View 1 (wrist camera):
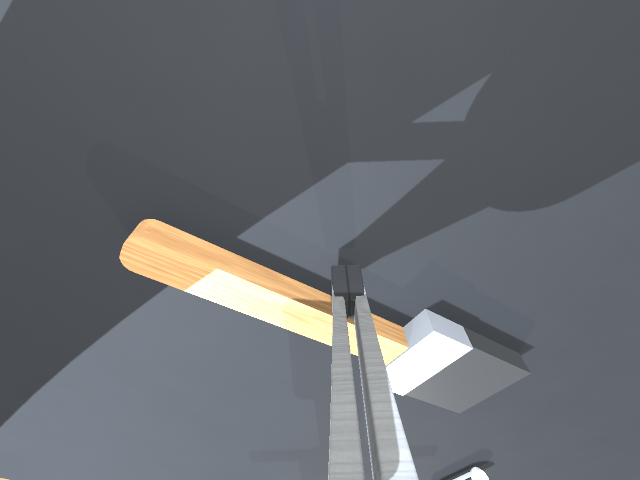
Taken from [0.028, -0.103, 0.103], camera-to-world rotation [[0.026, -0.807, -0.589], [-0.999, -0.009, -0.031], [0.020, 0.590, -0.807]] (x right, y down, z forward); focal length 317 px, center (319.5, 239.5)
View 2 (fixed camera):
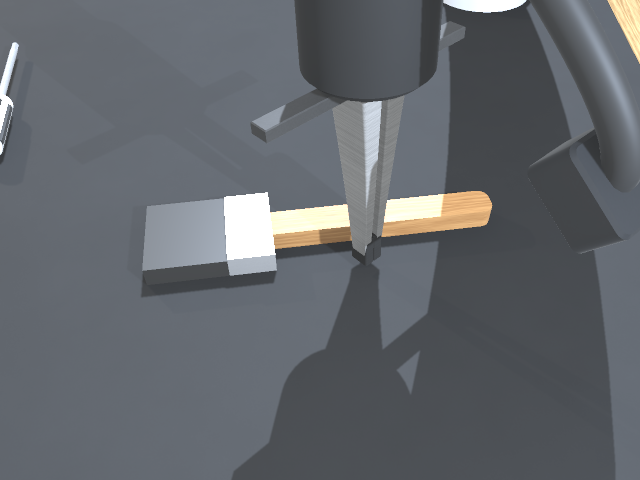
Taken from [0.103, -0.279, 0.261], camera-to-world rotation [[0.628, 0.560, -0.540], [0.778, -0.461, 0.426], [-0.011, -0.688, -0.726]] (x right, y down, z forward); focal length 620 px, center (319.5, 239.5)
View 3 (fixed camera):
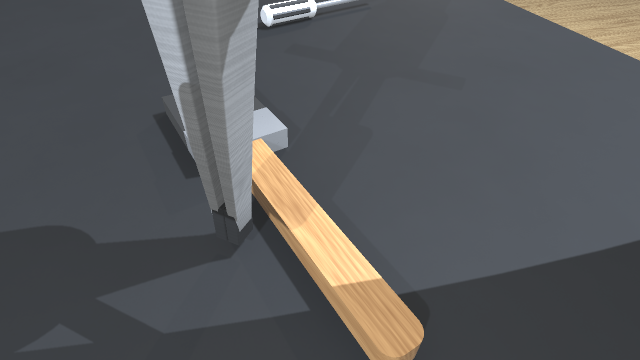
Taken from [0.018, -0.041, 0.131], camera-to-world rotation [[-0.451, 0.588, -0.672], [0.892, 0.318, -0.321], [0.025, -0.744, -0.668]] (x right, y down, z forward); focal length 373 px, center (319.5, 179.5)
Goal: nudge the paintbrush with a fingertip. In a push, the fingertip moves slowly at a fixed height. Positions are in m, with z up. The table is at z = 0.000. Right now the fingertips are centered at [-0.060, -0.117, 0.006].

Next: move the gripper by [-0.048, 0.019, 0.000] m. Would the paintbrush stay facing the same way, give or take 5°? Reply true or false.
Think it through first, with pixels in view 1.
The push goes from [345, 274] to [300, 345].
In view 1, it goes mostly down.
The center of mass is at [385, 343].
The push's line passes left of the center of mass.
Pushing down, left of the center of mass, turns it counterclockwise.
Answer: false

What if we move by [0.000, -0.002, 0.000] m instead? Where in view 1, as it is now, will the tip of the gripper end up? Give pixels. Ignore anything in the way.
[349, 274]
